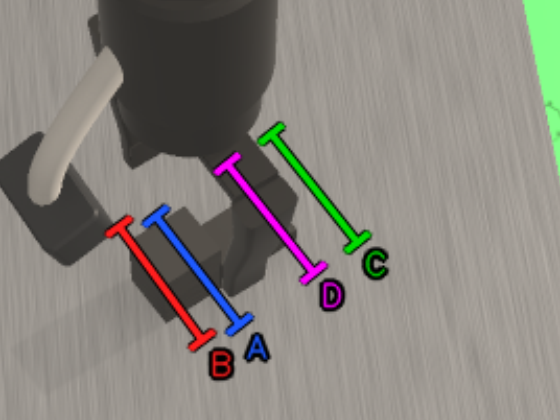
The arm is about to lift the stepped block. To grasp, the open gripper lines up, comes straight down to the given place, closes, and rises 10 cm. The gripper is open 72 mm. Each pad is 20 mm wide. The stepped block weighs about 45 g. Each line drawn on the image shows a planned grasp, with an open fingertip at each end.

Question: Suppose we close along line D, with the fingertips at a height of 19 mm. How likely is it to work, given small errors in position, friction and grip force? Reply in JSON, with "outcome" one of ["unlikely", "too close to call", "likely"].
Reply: {"outcome": "unlikely"}
